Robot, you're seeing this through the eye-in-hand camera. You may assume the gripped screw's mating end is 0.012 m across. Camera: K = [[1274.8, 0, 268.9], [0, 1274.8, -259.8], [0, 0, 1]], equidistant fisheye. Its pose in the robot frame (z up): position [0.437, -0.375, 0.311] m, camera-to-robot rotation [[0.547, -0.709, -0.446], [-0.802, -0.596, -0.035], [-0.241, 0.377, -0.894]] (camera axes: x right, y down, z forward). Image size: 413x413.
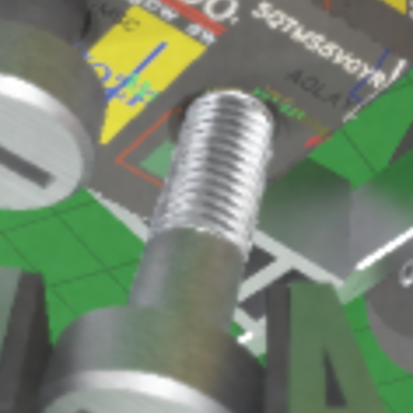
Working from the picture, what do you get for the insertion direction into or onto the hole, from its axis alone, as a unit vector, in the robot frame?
[0.00, 0.20, -0.98]
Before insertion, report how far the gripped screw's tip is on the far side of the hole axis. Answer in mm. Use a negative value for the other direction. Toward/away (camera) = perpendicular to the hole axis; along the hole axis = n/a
-3.9
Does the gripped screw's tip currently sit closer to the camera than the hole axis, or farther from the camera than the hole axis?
Closer
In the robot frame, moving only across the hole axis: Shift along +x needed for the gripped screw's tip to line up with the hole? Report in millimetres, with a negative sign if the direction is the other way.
-3.6
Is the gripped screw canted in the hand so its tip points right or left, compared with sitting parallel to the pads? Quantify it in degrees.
Right, 7 degrees
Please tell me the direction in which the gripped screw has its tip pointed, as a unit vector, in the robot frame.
[-0.07, 0.07, -1.00]
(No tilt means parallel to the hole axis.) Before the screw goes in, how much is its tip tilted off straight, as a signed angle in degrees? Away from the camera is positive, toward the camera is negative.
+7°
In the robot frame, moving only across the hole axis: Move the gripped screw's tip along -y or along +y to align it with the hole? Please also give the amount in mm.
-y, 1.5 mm
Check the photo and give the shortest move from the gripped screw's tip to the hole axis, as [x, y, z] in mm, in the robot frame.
[-3.6, -1.5, -0.3]
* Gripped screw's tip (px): [231, 122]
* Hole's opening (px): [228, 130]
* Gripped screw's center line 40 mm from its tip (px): [167, 354]
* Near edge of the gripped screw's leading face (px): [237, 88]
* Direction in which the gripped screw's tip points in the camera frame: [0.14, -0.37, 0.92]
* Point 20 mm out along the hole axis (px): [212, 247]
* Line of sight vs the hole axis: 47 degrees
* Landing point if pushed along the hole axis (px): [233, 110]
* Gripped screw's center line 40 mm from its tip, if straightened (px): [194, 383]
